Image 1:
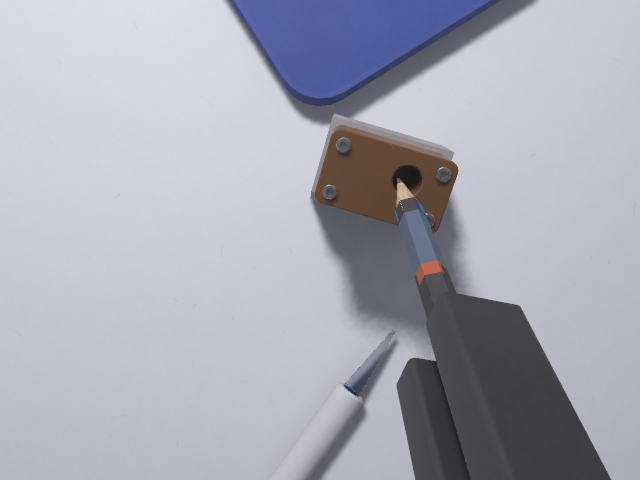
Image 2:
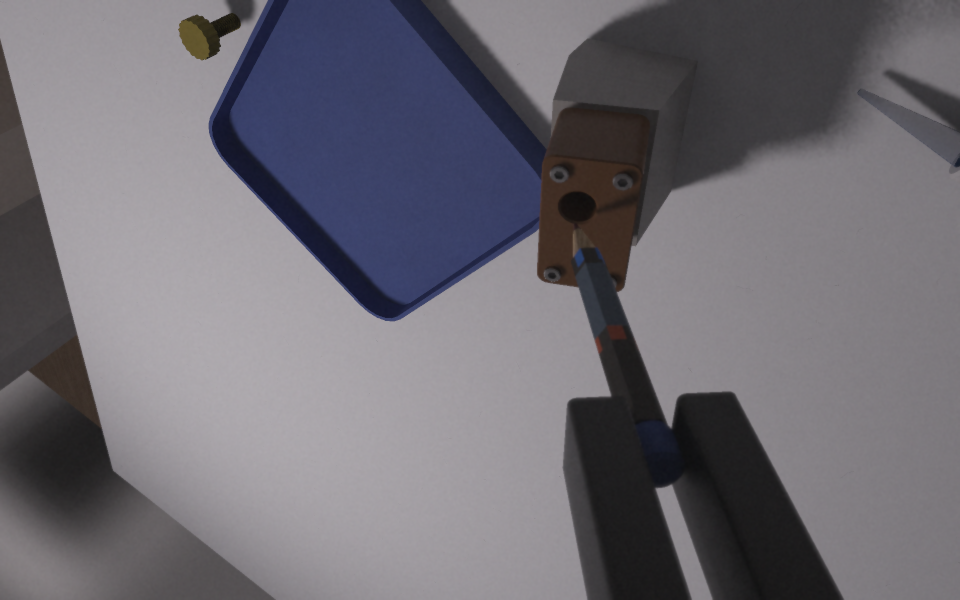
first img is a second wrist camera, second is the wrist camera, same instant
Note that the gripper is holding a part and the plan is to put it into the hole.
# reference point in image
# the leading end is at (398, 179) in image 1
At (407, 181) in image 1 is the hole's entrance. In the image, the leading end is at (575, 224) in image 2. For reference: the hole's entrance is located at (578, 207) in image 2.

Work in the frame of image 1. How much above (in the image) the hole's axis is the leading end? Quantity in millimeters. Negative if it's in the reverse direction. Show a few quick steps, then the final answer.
Leading end at (398, 179), hole at (407, 181)
Gap along the axis ≈ 3.2 mm
Pushed straight in, it lands at (397, 177)
Its miss has a component of 3.2 px up in the image
Scale that way ≈ 2.62 px/mm
Offset = 3.2 / 2.62 = 1.2 mm
Answer: 1.2
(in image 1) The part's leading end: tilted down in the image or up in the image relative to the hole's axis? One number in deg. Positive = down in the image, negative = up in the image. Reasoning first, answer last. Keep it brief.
Leading end at (398, 179)
50 mm back along its center line: (424, 254)
If it were straight, that would be at (412, 204)
The difference has a component of 52.2 px down in the image
At about 3.3 px/mm, that's 52.2 / 3.3 = 15.8 mm
Its rear end leans asin(15.8 / 50) = 18° that way, so its leading end points up in the image
Answer: -18
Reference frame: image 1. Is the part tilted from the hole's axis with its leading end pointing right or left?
left
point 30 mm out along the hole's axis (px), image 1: (416, 194)
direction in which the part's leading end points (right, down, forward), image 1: [-0.04, -0.55, 0.84]
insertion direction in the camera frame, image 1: [0.05, -0.25, 0.97]
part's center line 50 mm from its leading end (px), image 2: (606, 317)
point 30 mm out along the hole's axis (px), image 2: (562, 270)
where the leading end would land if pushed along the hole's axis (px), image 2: (576, 218)
